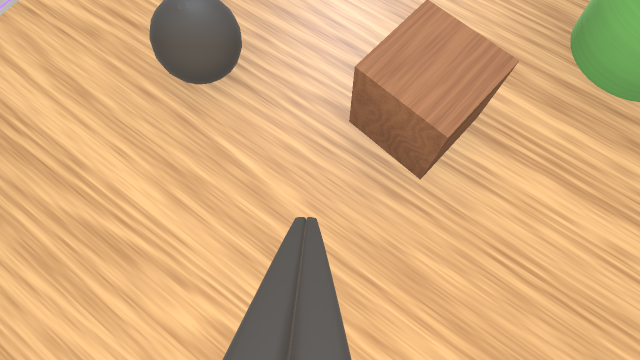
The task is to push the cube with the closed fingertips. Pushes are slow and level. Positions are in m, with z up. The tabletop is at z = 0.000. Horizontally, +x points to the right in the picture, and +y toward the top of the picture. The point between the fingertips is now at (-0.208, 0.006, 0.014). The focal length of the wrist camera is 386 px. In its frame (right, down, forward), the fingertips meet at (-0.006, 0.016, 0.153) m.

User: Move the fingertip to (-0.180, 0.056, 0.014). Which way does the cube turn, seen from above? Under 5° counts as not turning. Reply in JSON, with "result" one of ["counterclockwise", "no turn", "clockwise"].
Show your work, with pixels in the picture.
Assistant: The push goes from (306, 221) to (370, 108).
In the picture, it goes mostly up.
The center of mass is at (423, 94). Projected to the push's height, it's at (419, 103).
The push's line passes left of the center of mass.
Pushing up, left of the center of mass, turns it clockwise.
Answer: {"result": "clockwise"}

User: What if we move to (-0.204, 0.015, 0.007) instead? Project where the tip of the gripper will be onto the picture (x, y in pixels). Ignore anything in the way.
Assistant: (315, 203)
